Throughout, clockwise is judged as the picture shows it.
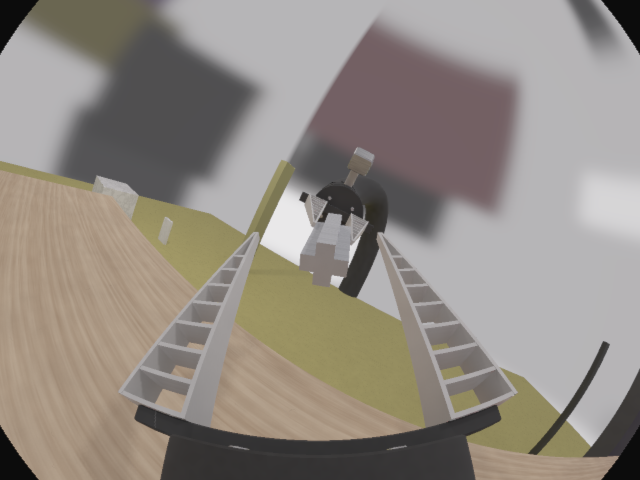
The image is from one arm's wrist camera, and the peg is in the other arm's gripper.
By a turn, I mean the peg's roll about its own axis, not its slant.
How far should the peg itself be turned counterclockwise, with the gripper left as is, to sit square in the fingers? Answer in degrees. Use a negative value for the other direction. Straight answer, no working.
-18
